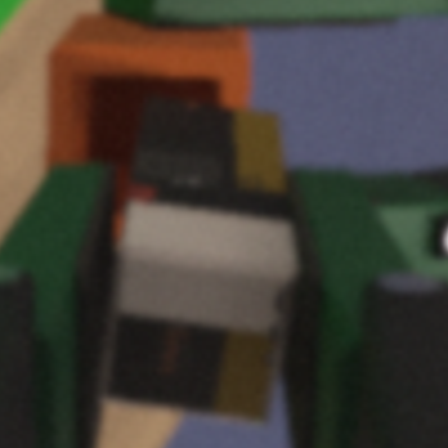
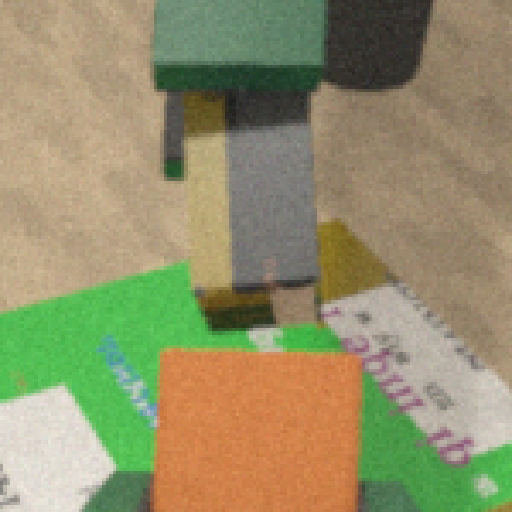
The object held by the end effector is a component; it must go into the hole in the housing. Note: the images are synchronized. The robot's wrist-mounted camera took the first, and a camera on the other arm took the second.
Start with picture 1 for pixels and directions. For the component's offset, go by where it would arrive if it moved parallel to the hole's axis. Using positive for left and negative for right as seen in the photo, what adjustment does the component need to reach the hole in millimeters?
+7.7 mm
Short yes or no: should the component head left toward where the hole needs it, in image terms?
Yes
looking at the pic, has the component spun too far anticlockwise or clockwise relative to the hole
clockwise
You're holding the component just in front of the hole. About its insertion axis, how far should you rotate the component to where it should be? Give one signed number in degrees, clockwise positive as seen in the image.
-6°
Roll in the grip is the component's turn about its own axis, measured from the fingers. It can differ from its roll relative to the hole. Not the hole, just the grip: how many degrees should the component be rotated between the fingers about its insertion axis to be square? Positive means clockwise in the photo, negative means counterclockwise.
-7°
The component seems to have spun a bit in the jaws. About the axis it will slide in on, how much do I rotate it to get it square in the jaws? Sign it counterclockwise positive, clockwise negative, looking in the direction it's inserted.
7°
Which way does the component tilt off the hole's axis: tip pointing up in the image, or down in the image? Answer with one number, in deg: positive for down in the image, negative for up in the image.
-5
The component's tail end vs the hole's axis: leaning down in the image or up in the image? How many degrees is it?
5 degrees down
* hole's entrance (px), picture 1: (145, 147)
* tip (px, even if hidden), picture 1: (202, 164)
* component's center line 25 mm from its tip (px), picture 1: (199, 235)
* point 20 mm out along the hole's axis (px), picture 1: (136, 182)
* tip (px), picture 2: (260, 311)
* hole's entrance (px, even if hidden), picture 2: (259, 380)
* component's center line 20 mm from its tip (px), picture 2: (253, 174)
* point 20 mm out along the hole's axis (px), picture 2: (265, 248)
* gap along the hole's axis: 7.6 mm
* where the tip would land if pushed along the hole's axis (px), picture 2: (257, 364)
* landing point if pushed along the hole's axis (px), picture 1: (203, 152)
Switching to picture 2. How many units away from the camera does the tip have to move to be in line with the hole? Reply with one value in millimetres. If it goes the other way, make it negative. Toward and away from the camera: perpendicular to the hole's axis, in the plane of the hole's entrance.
7.7
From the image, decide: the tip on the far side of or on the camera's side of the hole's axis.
camera's side
